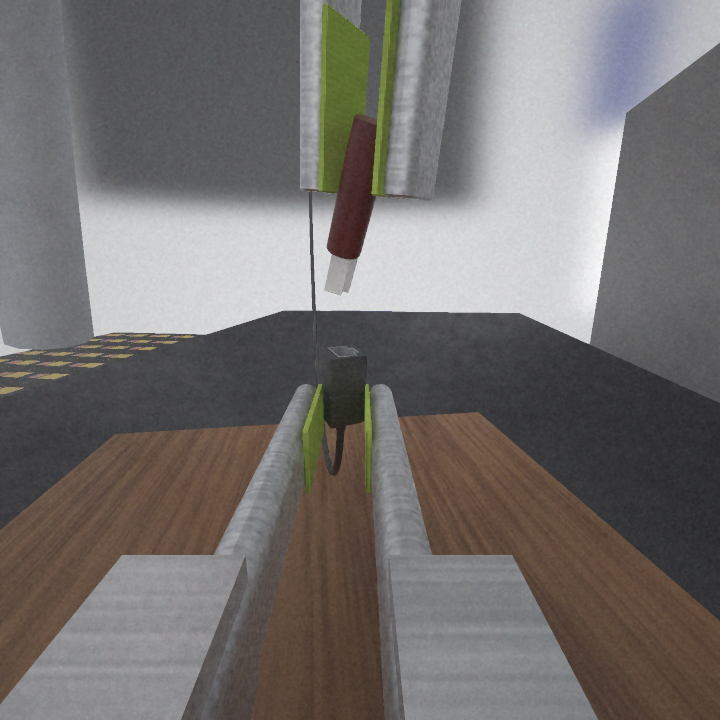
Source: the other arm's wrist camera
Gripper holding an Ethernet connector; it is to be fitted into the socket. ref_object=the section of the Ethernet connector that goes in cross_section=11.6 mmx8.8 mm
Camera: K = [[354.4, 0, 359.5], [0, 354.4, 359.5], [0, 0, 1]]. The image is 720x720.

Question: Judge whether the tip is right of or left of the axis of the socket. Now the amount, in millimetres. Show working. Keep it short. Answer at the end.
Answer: Tip at (335, 286), socket at (342, 351)
Gap along the axis ≈ 27.2 mm
Pushed straight in, it lands at (334, 353)
Its miss has a component of 7.7 px left
Scale that way ≈ 2.43 px/mm
Offset = 7.7 / 2.43 = 3.2 mm
Answer: 3.2 mm left
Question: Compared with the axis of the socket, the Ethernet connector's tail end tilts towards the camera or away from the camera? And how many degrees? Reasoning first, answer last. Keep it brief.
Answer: If it were straight, the Ethernet connector would be seen about 82° from end-on
It's seen about 62° from end-on
Its tail end leans 82 - 62 = 20° towards the camera, so its tip points away from the camera
Answer: 20° towards
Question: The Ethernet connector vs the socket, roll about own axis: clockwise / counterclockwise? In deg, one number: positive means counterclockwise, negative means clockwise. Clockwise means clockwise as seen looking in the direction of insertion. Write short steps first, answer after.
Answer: Across its tip, its midline runs from (324, 282) to (346, 289)
Matched to the socket, that would run from (324, 285) to (345, 286)
So it's rolled about 29° clockwise
Answer: -29
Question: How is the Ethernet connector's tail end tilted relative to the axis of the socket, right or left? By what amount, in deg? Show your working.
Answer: Tip at (335, 286)
50 mm back along its center line: (370, 138)
If it were straight, that would be at (337, 135)
The difference has a component of 32.1 px right
At about 3.19 px/mm, that's 32.1 / 3.19 = 10.1 mm
Its tail end leans asin(10.1 / 50) = 12° that way, so its tip points left
Answer: 12° right
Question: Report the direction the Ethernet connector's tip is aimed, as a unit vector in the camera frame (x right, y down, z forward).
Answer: [-0.25, 0.74, 0.62]
